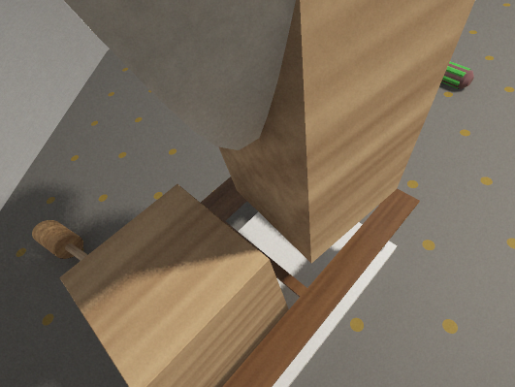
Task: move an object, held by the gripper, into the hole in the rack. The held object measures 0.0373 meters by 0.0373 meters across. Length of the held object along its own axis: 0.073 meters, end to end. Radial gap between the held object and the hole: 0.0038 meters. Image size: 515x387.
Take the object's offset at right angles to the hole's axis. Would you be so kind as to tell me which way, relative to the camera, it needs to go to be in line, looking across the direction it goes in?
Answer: Away from the camera

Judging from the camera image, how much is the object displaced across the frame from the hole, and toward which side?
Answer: 5.3 mm toward the right

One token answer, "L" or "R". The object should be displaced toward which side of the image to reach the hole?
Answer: L

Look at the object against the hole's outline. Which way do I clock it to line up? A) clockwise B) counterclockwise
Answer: B

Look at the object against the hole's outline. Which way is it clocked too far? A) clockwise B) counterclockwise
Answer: A
